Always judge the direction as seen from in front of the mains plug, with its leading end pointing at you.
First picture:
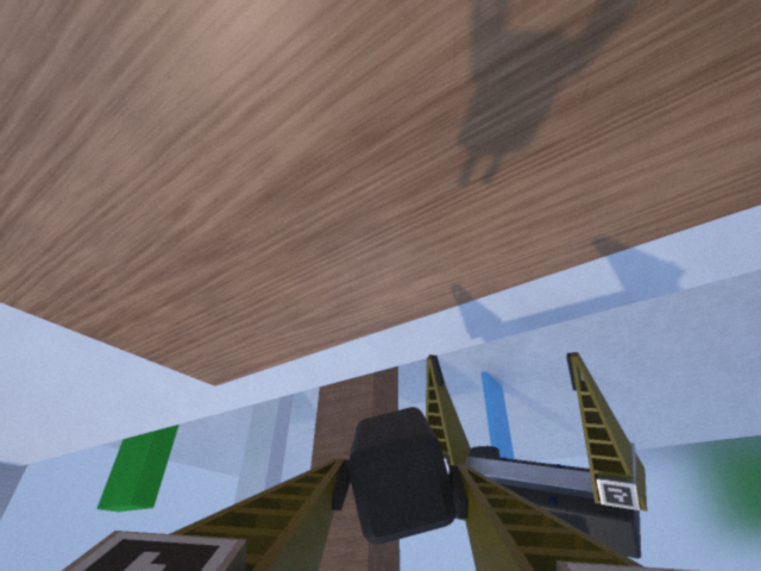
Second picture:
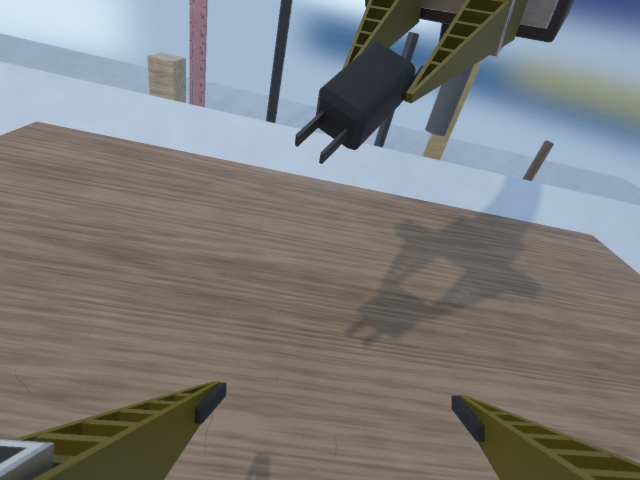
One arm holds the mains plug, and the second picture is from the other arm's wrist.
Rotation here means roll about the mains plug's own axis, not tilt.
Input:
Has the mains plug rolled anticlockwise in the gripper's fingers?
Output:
No

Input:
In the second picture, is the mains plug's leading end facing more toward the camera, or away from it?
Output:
Toward

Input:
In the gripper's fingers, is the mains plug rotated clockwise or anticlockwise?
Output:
Clockwise
